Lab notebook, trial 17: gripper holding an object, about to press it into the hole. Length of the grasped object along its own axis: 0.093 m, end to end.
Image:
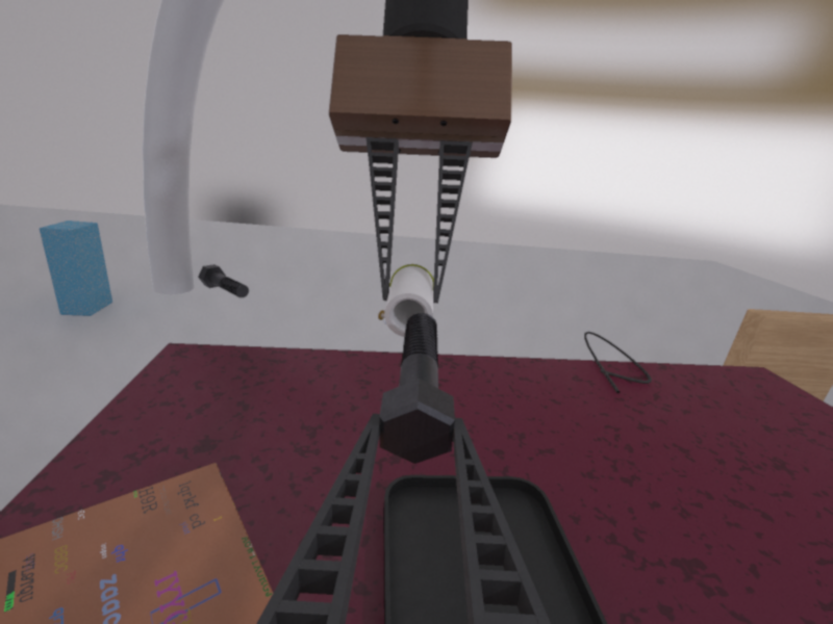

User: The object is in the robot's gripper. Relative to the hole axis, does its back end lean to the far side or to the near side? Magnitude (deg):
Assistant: Far side, 4°
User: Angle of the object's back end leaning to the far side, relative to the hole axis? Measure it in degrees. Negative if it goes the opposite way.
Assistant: +4
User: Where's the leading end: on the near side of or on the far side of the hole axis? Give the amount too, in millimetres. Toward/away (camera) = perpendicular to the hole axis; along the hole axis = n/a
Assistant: Far side, 2.6 mm
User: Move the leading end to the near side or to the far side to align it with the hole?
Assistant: Near side
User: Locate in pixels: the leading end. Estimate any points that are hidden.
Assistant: x=421, y=326
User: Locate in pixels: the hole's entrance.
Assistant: x=408, y=316
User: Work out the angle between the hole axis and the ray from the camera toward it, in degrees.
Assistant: 25°
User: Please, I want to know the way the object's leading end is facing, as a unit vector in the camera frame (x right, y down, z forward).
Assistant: [0.03, -0.47, 0.88]
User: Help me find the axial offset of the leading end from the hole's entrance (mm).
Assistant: 7.4 mm
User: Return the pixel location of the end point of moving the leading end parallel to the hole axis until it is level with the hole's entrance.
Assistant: x=421, y=320
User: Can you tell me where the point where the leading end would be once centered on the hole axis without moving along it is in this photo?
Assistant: x=408, y=321
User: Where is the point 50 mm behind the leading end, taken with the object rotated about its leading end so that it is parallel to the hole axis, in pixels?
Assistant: x=419, y=369
